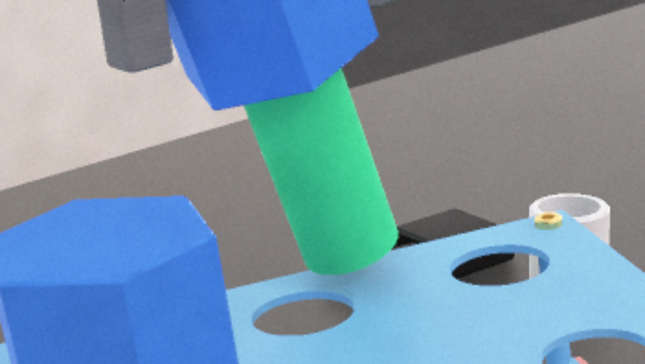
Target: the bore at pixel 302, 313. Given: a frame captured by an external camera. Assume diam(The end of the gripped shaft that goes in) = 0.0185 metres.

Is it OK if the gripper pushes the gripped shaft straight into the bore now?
No. Tilt the gripped shaft's tail end 11 degrees right and 7 degrees to the far side, pivoting on its tip. Move the gripped shaft 10.6 mm left and 15.6 mm to the near side. Then slide it straight in.
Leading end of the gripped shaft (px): (351, 246)
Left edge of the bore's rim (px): (251, 320)
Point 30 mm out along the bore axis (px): (278, 155)
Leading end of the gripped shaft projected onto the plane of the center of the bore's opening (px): (354, 271)
